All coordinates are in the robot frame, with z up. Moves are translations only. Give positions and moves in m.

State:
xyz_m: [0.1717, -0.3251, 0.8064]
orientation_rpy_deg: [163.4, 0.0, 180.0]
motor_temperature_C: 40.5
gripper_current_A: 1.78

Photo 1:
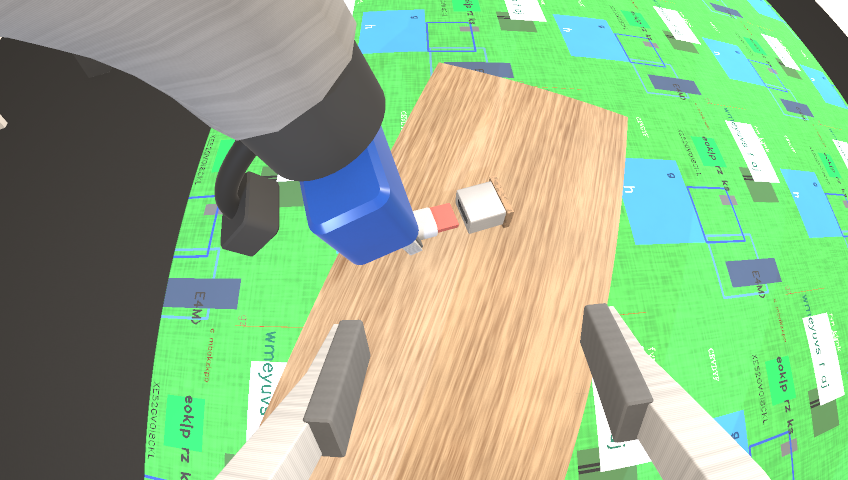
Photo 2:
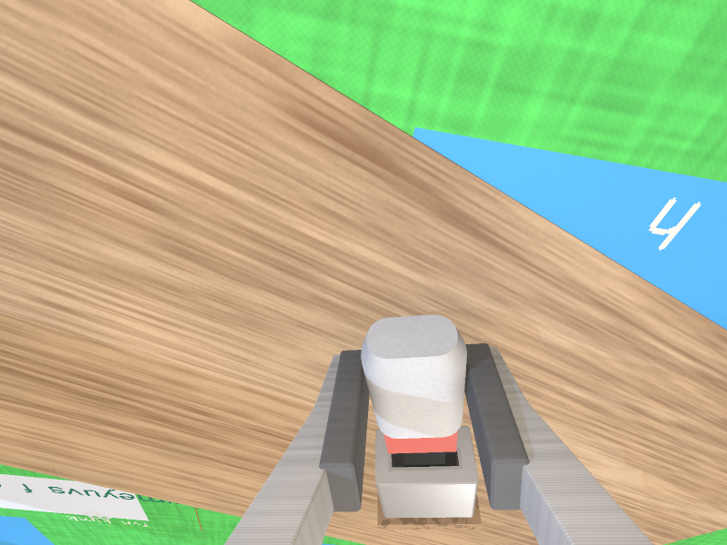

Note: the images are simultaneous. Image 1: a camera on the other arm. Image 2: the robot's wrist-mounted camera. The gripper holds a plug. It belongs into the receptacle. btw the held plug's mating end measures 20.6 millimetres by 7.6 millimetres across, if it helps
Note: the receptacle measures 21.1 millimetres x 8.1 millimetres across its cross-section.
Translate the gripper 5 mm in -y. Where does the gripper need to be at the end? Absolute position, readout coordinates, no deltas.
[0.1717, -0.3301, 0.8064]

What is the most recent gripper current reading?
1.78 A
